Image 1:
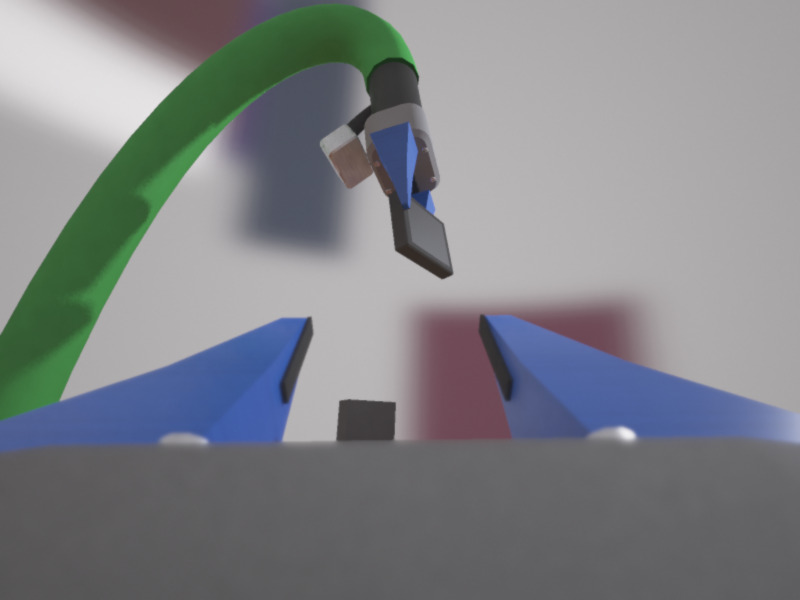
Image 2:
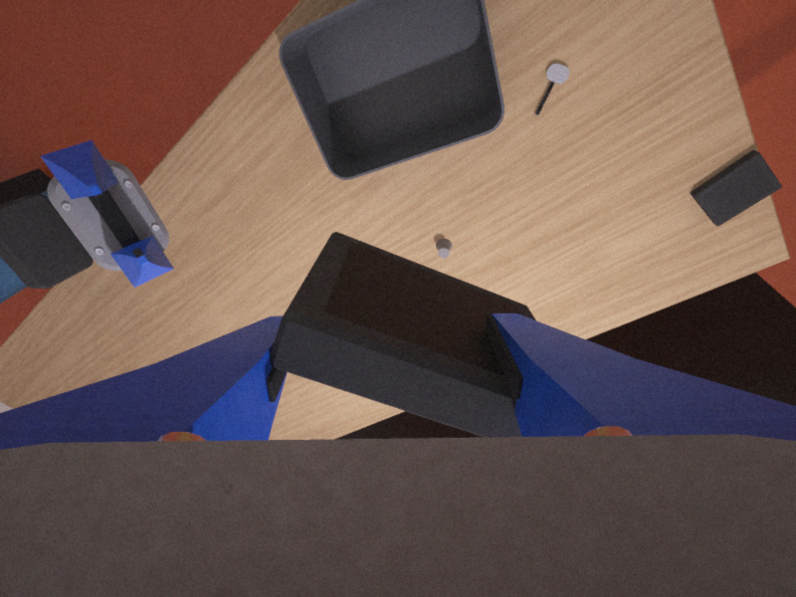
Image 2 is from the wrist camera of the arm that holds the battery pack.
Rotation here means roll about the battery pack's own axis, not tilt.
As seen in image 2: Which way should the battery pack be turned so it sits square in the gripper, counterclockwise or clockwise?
Counterclockwise
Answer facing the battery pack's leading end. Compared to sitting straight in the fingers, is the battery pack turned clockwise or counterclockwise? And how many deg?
Counterclockwise, 22°
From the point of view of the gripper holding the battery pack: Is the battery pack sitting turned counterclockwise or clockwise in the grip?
Clockwise
